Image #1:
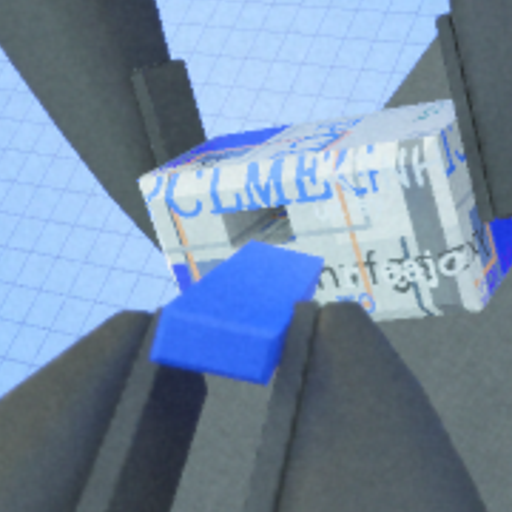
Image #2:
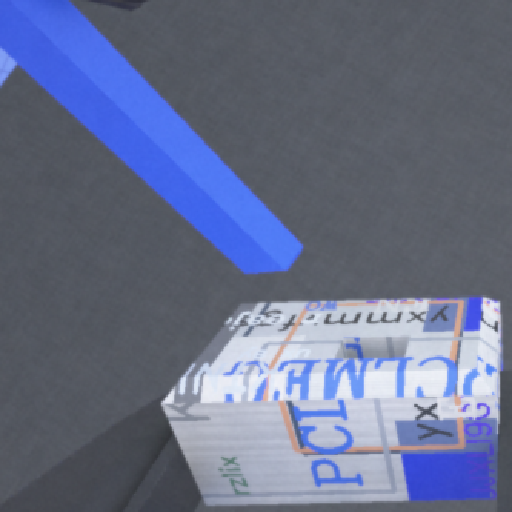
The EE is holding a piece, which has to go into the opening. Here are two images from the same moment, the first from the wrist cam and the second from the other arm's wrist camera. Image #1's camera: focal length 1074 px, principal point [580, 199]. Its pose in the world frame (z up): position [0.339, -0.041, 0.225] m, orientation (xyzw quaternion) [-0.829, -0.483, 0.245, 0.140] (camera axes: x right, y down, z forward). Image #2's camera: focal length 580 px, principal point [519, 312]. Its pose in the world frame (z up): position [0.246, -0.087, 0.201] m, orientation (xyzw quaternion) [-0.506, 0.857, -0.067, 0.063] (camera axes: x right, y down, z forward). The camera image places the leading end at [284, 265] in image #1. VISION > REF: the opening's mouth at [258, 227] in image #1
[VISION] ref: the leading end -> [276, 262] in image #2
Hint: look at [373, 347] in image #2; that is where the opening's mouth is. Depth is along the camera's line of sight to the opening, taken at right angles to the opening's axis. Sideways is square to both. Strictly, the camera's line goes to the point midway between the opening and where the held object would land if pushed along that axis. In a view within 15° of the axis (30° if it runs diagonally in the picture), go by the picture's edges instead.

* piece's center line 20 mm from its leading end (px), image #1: [257, 297]
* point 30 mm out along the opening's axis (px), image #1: [82, 361]
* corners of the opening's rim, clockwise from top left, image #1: [220, 213], [285, 204], [296, 242], [232, 250]
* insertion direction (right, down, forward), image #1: [0.22, -0.35, 0.91]
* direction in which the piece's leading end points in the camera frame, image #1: [-0.16, -0.07, 0.98]
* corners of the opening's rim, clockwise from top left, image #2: [343, 337], [410, 336], [404, 357], [333, 359]
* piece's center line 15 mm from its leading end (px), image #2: [162, 151]
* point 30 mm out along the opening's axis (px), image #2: [321, 76]
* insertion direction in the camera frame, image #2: [0.03, 0.86, 0.52]
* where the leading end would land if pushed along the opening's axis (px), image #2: [299, 346]
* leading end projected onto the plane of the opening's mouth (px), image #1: [333, 223]

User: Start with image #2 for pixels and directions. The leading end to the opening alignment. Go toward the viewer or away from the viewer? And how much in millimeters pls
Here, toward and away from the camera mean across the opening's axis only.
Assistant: toward, 3.9 mm

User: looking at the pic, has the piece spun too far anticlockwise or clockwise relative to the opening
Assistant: clockwise

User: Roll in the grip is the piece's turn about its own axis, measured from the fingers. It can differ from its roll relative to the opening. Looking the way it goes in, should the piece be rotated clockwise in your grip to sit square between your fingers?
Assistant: No

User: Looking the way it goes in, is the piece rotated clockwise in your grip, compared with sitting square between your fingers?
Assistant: Yes

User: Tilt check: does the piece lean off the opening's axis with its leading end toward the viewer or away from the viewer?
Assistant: away

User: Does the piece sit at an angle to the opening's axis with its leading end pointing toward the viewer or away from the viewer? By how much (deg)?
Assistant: away, 3°

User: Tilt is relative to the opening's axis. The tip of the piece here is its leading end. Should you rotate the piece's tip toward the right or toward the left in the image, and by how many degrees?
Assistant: Toward the left, 28°
